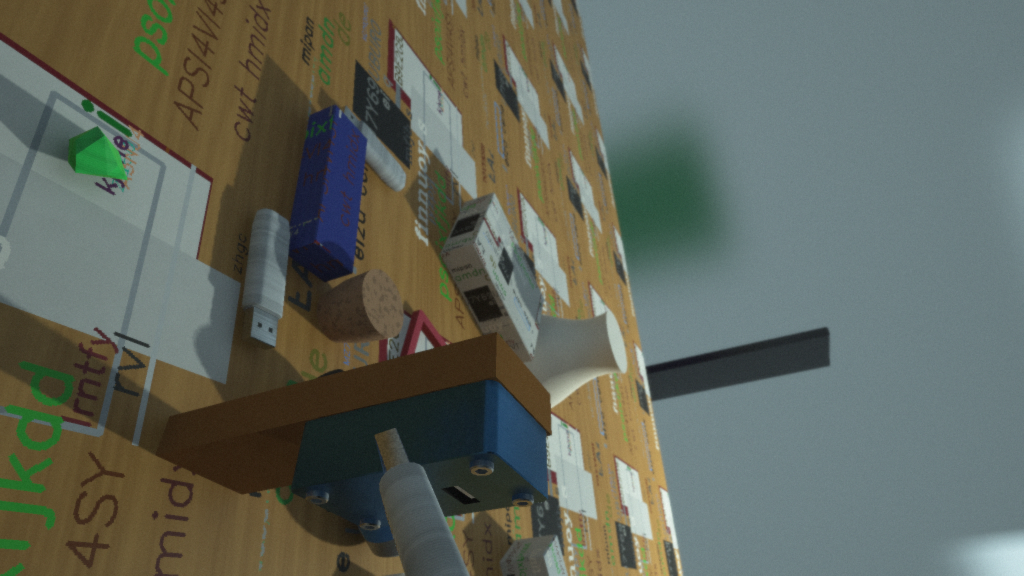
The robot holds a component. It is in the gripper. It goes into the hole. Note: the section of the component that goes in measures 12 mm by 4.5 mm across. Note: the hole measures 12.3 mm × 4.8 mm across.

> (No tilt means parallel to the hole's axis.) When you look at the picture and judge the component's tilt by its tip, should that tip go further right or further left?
The tip should go further right.

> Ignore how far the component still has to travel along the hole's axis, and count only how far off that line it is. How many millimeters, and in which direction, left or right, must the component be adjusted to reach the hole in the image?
17 mm, right

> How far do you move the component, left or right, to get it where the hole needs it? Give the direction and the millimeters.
17 mm right

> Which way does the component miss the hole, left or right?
left

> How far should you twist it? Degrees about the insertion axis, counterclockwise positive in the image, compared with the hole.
+25

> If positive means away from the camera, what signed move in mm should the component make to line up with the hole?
+31 mm

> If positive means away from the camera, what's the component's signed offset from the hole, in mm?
-31 mm

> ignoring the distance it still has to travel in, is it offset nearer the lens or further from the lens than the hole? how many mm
nearer the lens, 31 mm

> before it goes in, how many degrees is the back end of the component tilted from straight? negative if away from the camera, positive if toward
+27°

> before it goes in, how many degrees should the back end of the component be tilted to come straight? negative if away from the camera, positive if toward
-27°

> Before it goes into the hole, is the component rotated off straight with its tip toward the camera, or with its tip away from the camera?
It's rotated with its tip away from the camera.
